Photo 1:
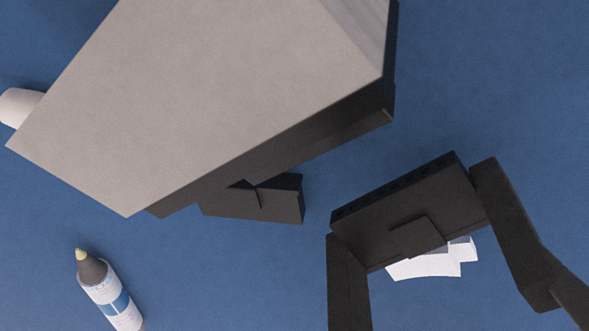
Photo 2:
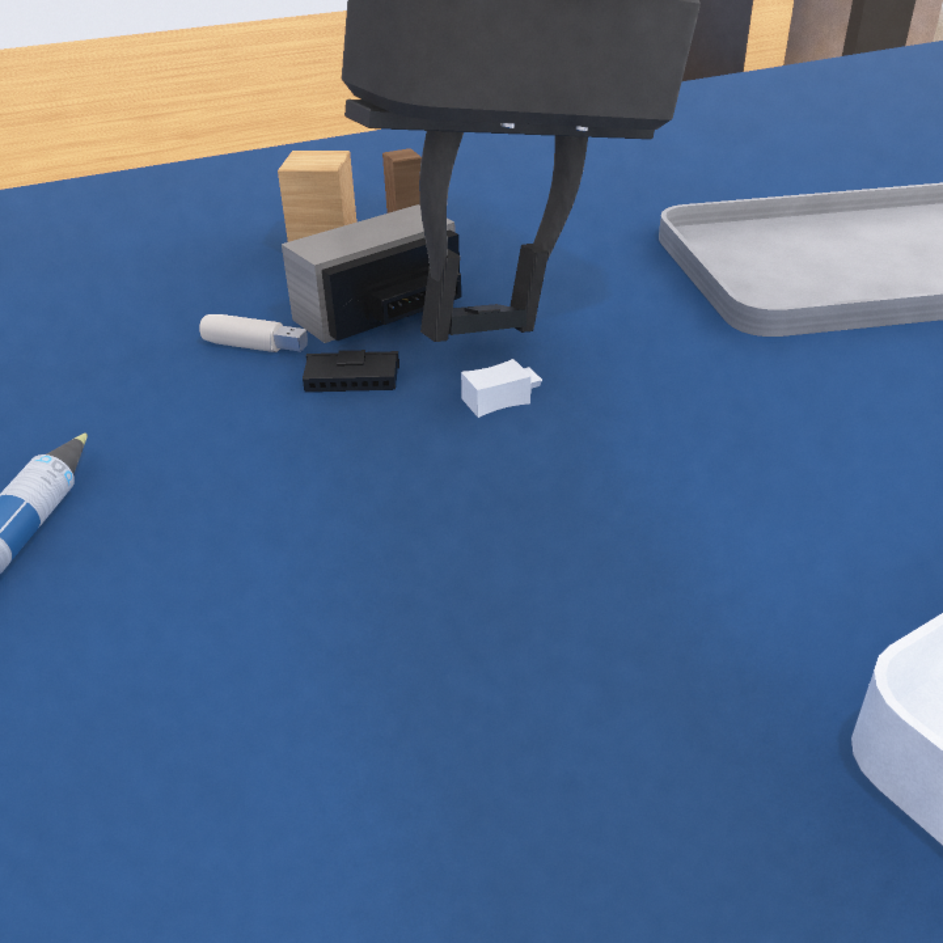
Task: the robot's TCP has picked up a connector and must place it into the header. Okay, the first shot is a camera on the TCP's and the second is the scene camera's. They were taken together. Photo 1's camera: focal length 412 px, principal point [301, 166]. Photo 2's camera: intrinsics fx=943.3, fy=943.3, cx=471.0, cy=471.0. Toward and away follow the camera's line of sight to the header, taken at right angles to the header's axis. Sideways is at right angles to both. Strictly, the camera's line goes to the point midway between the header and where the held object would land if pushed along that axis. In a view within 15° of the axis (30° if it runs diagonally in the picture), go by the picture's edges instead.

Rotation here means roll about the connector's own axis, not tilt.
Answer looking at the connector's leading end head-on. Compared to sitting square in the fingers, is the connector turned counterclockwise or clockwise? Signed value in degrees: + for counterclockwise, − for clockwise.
-0.3
